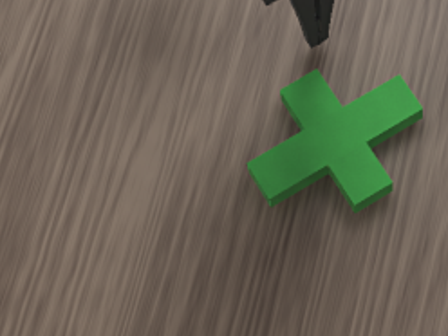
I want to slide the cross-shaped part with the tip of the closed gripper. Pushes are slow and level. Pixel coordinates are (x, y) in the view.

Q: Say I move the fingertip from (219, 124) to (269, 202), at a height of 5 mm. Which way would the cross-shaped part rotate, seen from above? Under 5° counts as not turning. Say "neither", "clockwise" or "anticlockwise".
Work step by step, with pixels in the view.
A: In the view, it goes mostly down.
The center of mass is at (335, 140).
The push's line passes left of the center of mass.
Pushing down, left of the center of mass, turns it counterclockwise.
Answer: anticlockwise
